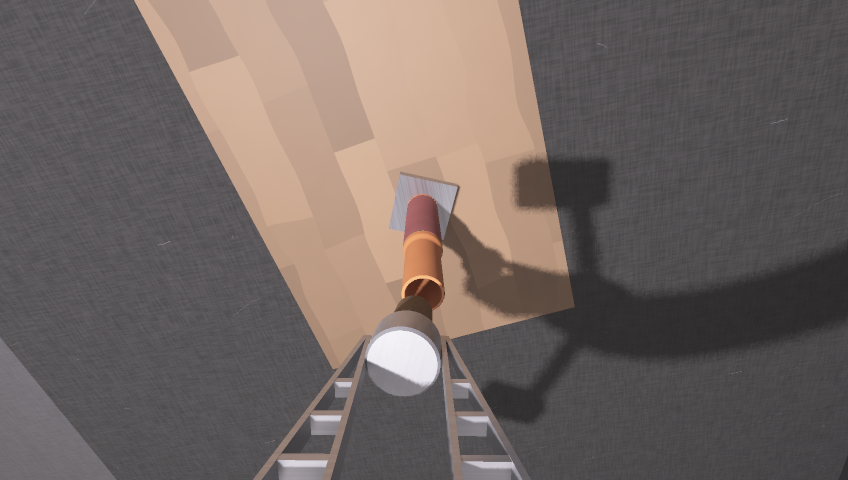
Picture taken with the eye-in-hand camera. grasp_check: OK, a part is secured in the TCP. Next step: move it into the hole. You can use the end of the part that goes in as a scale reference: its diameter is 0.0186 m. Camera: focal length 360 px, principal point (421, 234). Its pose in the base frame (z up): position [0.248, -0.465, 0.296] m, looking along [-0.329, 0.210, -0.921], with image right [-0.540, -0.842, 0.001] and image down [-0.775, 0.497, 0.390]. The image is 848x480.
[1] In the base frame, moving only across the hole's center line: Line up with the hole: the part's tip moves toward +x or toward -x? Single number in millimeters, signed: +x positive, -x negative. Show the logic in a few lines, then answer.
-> Move to the right ≈ 4.2 mm, along [-0.55, -0.84, 0.00]
Move further from the camera ≈ 0.0 mm, along [-0.84, 0.55, 0.00]
x: 4.2 × -0.55 + 0.0 × -0.84 = -2.3 mm
Final answer: -2.3
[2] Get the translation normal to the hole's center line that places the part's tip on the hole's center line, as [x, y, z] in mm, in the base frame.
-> [-2.3, -3.5, 0.0]
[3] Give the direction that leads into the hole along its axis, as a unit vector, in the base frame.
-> [0.00, 0.00, -1.00]
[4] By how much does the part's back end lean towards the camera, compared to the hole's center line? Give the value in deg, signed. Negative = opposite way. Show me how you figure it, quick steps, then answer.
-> Tip at (414, 313)
30 mm back along its center line: (406, 344)
If it were straight, that would be at (412, 359)
The difference has a component of 14.1 px nearer to the camera
At about 2.1 px/mm, that's 14.1 / 2.1 = 6.7 mm
Its back end leans asin(6.7 / 30) = 13° that way, so its tip points further from the camera
Final answer: 13
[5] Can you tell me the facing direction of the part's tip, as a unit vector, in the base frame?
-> [-0.23, 0.06, -0.97]
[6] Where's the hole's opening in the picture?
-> (423, 294)
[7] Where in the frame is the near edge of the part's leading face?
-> (414, 295)
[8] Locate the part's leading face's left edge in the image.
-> (395, 312)
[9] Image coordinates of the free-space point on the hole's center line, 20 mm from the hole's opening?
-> (423, 319)
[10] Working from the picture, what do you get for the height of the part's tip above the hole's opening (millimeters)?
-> 15.5 mm
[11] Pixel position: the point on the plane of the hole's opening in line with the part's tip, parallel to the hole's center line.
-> (414, 294)
